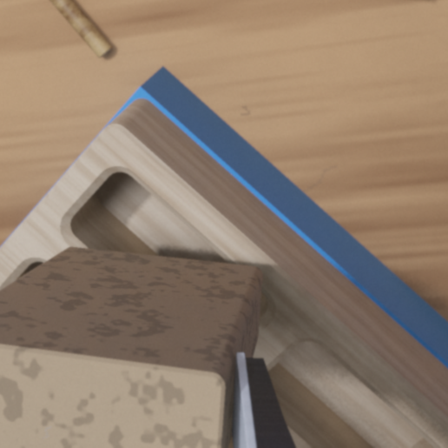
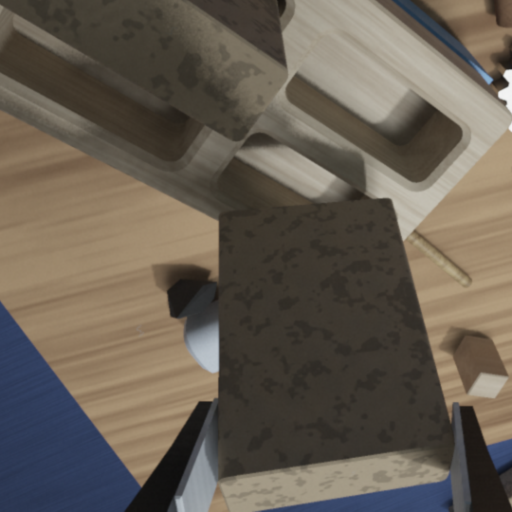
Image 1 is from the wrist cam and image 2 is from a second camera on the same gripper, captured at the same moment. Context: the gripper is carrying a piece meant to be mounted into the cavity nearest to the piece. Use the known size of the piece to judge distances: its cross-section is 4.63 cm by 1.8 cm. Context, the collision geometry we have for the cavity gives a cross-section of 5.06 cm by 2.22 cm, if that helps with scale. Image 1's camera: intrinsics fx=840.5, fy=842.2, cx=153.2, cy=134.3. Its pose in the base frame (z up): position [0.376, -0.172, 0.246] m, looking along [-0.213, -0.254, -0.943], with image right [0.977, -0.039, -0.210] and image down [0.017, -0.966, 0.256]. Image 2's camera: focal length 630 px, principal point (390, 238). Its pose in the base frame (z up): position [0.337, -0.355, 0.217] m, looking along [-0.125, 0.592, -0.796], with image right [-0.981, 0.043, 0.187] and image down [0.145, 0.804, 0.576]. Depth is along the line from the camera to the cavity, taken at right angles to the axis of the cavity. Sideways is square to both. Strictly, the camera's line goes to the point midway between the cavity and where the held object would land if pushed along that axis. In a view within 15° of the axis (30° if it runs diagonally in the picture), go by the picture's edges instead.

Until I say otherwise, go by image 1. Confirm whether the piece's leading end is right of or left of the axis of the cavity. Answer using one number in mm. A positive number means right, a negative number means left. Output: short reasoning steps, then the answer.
Tip at (159, 294), cavity at (166, 268)
Gap along the axis ≈ 12.8 mm
Pushed straight in, it lands at (170, 271)
Its miss has a component of 5.0 px right
Scale that way ≈ 4.12 px/mm
Offset = 5.0 / 4.12 = 1.2 mm
Answer: 1.2

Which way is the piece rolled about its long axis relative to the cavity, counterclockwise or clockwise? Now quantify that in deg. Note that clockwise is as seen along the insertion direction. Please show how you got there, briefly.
Across its tip, its midline runs from (64, 283) to (258, 306)
Matched to the cavity, that would run from (89, 225) to (231, 365)
So it's rolled about 39° counterclockwise
Answer: counterclockwise, 39 degrees

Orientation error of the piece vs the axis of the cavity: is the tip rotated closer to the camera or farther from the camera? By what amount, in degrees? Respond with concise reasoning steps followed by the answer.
Tip at (159, 294)
50 mm back along its center line: (102, 365)
If it were straight, that would be at (100, 420)
The difference has a component of 46.0 px closer to the camera
At about 4.94 px/mm, that's 46.0 / 4.94 = 9.3 mm
Its back end leans asin(9.3 / 50) = 11° that way, so its tip points farther from the camera
Answer: farther, 11 degrees

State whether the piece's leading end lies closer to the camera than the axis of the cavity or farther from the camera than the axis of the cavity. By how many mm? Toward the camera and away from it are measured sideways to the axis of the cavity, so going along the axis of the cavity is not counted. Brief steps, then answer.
Image 1: tip at (159, 294), cavity at (166, 268)
Image 2: tip at (308, 226), cavity at (308, 203)
Let g be the gap along the axis, d the offset away from image 1's camera, and s the offset to the right in image 1
s ≈ 1.2 mm
In image 1 it looks 6.0 mm out along the axis: 0.45 g + 0.89 d - 0.01 s = 6.0
In image 2 it looks 6.2 mm out along the axis: 0.54 g - 0.76 d - 0.37 s = 6.2
Solving: g = 12.7 mm, d = 0.3 mm
Answer: farther, 0.3 mm
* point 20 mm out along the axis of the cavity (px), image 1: (148, 304)
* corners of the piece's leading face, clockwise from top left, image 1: (66, 247), (261, 268), (255, 343), (62, 318)
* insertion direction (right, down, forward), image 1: [0.21, -0.26, 0.94]
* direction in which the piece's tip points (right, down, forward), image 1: [0.20, -0.06, 0.98]
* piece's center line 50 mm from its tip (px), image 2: (329, 386)
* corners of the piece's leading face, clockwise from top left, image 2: (219, 211), (390, 197), (387, 239), (228, 255)
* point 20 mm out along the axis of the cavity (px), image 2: (314, 243)
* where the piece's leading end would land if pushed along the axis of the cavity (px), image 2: (304, 201)
